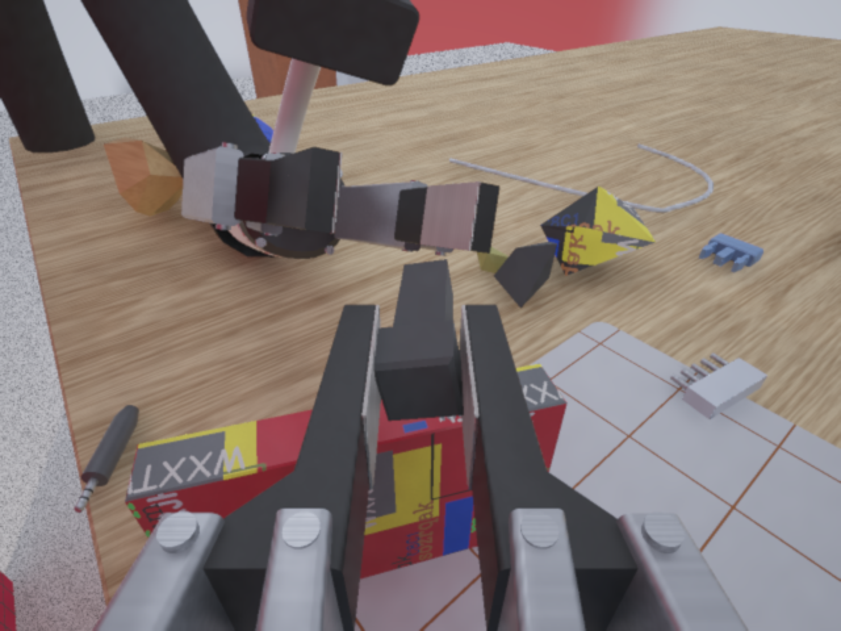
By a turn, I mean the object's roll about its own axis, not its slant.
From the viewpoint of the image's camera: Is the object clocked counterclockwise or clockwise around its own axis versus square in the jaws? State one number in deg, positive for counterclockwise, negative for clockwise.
+10
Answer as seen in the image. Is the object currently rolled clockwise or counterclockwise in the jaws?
counterclockwise
